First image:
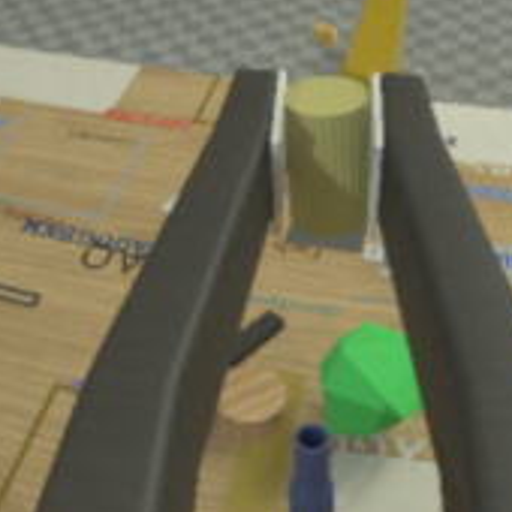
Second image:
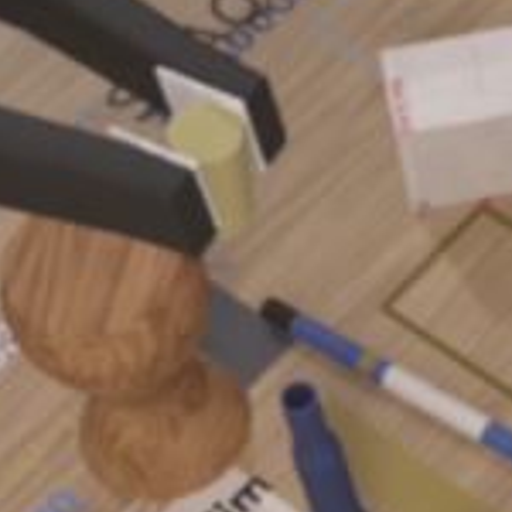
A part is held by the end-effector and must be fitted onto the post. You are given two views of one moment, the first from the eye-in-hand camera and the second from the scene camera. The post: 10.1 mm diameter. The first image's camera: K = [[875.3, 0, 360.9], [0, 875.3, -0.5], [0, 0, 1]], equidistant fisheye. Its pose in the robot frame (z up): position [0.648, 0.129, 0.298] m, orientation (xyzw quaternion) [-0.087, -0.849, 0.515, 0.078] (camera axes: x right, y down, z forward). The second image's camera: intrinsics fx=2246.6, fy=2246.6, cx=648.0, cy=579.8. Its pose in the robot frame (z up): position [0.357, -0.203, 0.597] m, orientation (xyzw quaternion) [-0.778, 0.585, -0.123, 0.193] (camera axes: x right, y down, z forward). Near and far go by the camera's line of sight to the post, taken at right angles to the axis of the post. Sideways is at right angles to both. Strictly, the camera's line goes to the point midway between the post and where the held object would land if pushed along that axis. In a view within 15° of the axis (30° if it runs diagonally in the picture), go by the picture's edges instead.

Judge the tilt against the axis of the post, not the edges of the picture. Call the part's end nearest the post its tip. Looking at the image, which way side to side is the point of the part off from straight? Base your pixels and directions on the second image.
Left
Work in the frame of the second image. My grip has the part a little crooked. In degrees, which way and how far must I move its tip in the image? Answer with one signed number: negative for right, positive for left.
-6°
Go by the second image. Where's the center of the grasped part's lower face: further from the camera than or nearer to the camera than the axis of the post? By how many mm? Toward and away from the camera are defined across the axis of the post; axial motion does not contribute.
Nearer, 0.7 mm
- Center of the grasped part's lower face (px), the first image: [329, 214]
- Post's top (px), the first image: [311, 437]
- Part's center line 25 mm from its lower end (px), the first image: [326, 111]
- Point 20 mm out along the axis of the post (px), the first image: [312, 396]
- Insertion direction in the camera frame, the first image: [-0.04, 0.89, 0.46]
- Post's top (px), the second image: [298, 396]
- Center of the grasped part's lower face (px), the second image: [217, 209]
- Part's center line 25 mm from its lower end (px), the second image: [206, 142]
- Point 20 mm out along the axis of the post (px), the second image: [284, 356]
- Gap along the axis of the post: 86.5 mm
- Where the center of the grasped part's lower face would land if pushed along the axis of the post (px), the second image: [285, 403]
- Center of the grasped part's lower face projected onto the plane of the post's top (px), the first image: [323, 443]
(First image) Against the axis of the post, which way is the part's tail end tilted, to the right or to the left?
Left
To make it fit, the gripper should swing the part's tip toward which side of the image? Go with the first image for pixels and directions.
Left
